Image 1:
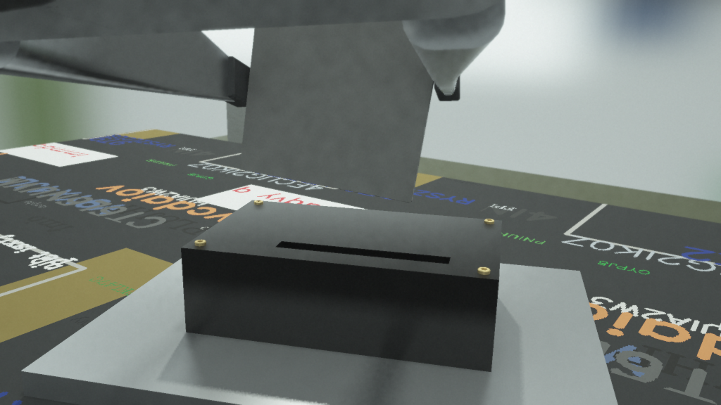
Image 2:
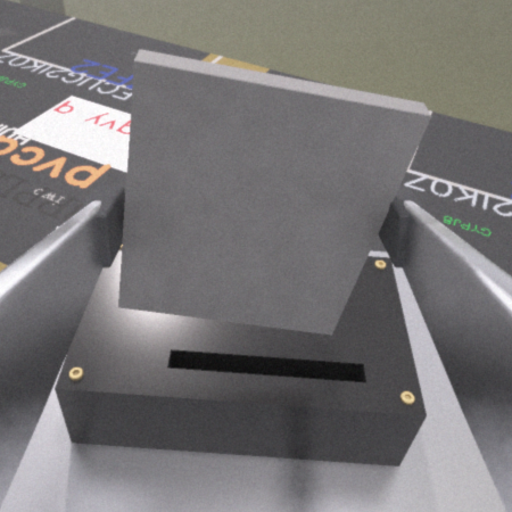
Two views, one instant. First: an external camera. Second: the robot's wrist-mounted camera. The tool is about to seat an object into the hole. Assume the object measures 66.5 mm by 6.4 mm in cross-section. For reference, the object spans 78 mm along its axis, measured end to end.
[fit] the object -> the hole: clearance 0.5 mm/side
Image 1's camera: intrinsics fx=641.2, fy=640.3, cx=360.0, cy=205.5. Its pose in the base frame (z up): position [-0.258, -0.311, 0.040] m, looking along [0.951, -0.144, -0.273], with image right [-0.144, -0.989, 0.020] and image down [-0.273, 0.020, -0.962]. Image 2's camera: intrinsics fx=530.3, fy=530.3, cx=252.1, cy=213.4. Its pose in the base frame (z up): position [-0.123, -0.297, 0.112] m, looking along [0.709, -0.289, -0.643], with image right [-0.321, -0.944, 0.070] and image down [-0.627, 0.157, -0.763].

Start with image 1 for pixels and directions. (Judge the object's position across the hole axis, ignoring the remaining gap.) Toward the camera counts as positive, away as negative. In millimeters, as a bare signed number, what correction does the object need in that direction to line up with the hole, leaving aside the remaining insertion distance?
3.8
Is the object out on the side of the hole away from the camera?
Yes
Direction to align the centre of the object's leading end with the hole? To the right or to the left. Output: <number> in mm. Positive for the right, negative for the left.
14.1
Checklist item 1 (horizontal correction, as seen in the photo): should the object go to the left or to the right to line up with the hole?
Right
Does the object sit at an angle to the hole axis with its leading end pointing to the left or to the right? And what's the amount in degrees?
Left, 8°
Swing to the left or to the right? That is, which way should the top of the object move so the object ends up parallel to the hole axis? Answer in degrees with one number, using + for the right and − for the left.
-8
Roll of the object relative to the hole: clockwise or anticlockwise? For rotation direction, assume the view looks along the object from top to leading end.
Anticlockwise
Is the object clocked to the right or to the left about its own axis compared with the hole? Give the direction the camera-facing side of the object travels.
Right
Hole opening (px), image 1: (361, 252)
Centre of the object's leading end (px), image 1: (325, 184)
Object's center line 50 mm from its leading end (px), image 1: (344, 50)
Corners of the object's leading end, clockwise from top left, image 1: (239, 169), (245, 166), (412, 199), (410, 203)
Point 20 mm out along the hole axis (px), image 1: (362, 202)
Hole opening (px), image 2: (267, 365)
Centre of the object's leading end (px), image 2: (227, 314)
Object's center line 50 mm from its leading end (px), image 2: (261, 185)
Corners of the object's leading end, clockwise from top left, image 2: (122, 292), (329, 319), (331, 335), (118, 308)
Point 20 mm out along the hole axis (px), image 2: (272, 329)
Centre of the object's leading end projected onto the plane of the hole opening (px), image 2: (224, 362)
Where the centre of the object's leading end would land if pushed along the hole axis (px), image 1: (325, 248)
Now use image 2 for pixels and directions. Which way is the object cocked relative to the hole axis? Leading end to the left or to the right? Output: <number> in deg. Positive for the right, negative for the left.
-7
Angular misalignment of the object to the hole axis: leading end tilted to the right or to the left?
Left
